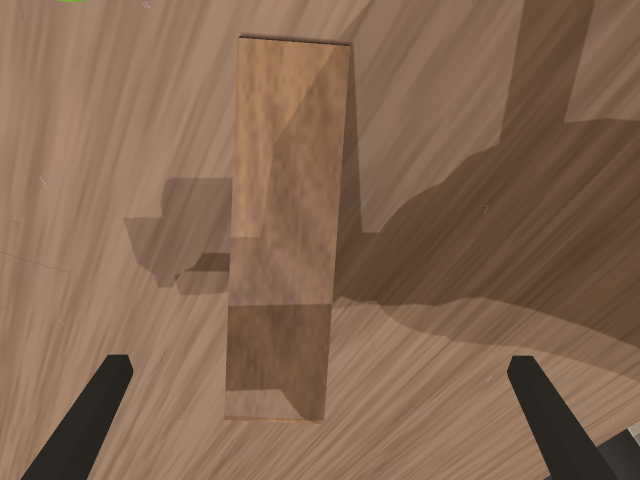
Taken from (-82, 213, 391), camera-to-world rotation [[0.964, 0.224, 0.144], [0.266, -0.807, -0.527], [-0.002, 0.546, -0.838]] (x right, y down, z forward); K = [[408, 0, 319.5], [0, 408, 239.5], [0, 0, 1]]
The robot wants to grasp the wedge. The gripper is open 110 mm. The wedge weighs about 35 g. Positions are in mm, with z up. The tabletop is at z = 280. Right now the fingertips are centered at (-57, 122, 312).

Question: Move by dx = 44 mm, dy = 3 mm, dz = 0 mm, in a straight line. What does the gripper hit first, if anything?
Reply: The wedge
